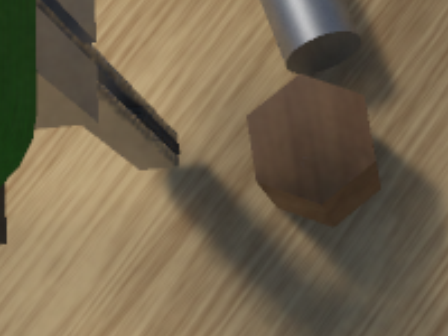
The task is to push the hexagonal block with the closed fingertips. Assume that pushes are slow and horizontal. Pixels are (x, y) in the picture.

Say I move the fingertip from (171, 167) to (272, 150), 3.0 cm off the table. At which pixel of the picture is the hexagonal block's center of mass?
(317, 154)

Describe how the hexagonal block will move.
It slides along with almost no turn.
